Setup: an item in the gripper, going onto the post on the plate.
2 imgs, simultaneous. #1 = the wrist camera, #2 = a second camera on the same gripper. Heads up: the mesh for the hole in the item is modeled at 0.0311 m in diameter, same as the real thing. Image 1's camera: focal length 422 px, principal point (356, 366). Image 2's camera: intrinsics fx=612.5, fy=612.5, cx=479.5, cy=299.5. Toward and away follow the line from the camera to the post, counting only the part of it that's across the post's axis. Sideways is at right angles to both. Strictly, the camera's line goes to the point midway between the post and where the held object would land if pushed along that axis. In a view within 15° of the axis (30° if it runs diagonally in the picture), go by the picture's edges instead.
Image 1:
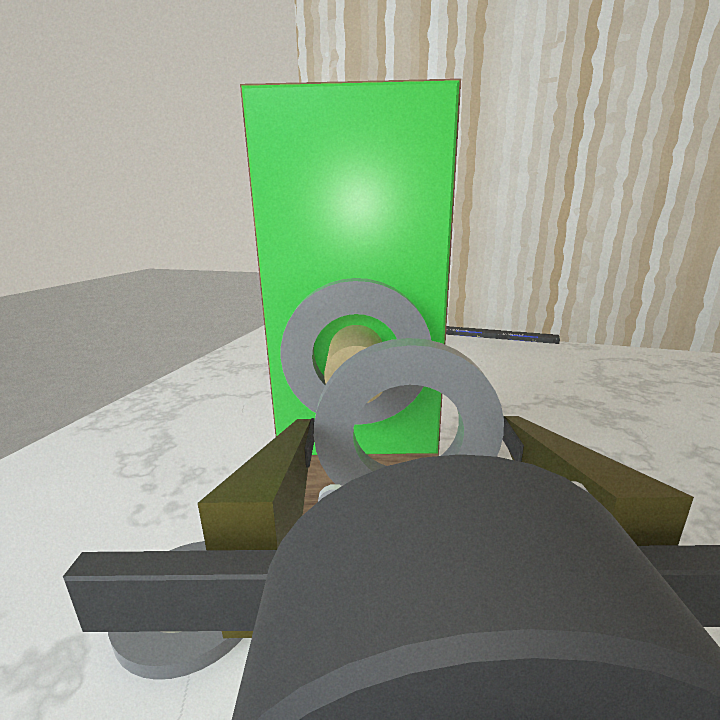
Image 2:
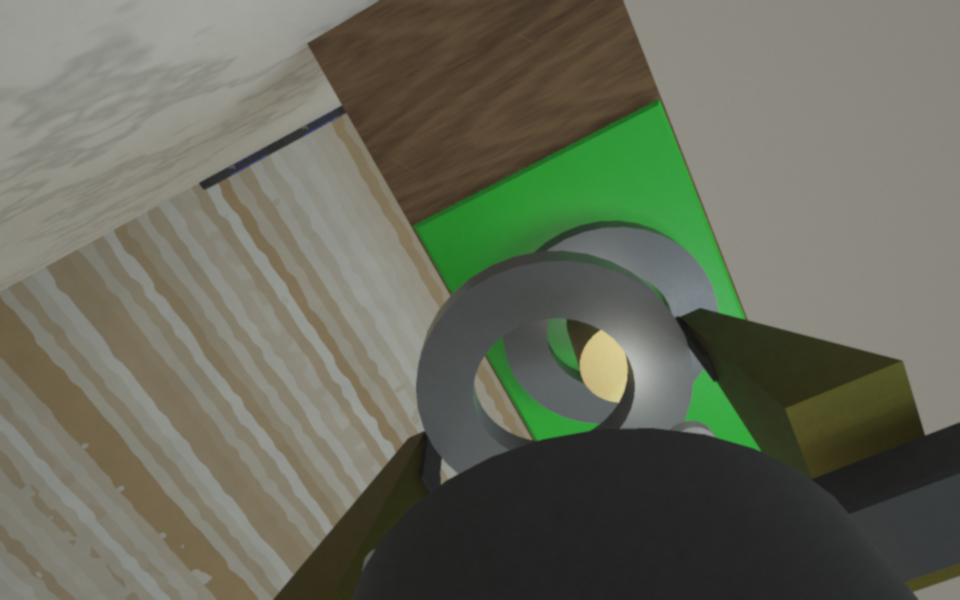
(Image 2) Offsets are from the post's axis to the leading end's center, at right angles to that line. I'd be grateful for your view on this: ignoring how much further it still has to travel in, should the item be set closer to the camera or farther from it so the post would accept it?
farther

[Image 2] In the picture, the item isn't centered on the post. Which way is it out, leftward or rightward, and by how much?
Leftward, 15.7 mm
